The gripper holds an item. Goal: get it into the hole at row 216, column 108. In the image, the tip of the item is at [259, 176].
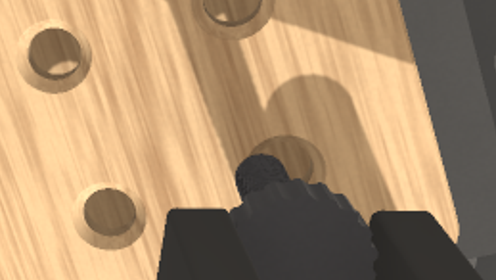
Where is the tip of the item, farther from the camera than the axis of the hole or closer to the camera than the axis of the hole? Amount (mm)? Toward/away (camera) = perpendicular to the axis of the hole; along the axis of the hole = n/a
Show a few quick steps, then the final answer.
Leading end at [259, 176], hole at [108, 216]
Gap along the axis ≈ 0.5 mm
Pushed straight in, it lands at [259, 175]
Its miss has a component of 45.2 px closer to the camera
Scale that way ≈ 5.73 px/mm
Offset = 45.2 / 5.73 = 7.9 mm
So: Closer, 7.9 mm

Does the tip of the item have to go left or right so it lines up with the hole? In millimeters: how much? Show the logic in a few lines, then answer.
Leading end at [259, 176], hole at [108, 216]
Gap along the axis ≈ 0.5 mm
Pushed straight in, it lands at [259, 175]
Its miss has a component of 150.1 px right
Scale that way ≈ 6.36 px/mm
Offset = 150.1 / 6.36 = 23.6 mm
So: Left, 23.6 mm

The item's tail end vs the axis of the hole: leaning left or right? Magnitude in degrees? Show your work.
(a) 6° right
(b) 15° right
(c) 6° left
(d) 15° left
Leading end at [259, 176]
30 mm back along its center line: [297, 257]
If it were straight, that would be at [273, 256]
The difference has a component of 23.9 px right
At about 8.02 px/mm, that's 23.9 / 8.02 = 3.0 mm
Its tail end leans asin(3.0 / 30) = 6° that way, so its leading end points left
So: a
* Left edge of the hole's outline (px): [82, 215]
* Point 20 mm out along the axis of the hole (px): [99, 268]
